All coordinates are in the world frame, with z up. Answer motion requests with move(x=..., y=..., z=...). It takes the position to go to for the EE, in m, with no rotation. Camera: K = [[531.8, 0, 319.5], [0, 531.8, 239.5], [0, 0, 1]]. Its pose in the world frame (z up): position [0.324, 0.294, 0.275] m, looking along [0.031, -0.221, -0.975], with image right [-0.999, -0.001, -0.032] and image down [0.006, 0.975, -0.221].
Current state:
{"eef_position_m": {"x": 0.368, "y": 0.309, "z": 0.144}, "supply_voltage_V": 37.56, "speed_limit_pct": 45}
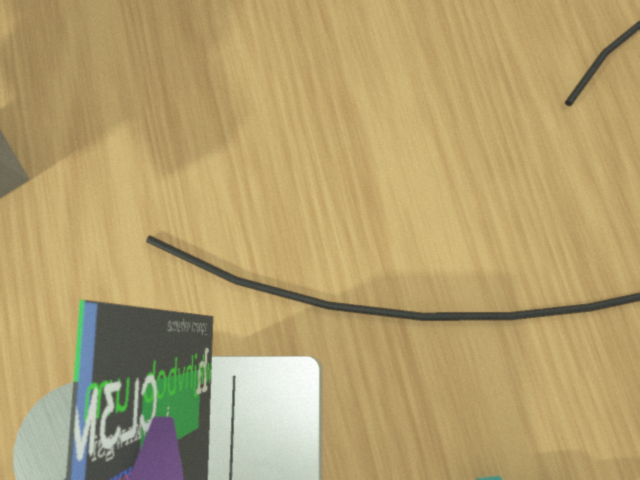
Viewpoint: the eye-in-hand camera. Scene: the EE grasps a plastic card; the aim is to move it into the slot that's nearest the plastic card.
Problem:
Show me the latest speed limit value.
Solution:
45%

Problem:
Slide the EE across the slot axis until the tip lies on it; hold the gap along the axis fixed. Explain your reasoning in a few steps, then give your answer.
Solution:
Now at {"x": 0.368, "y": 0.309, "z": 0.144}
Move by {"x": 0.001, "y": 0.021, "z": 0.000}
x: 0.368 + 0.001 = 0.369
y: 0.309 + 0.021 = 0.330
z: 0.144 + 0.000 = 0.144
So: move(x=0.369, y=0.330, z=0.144)
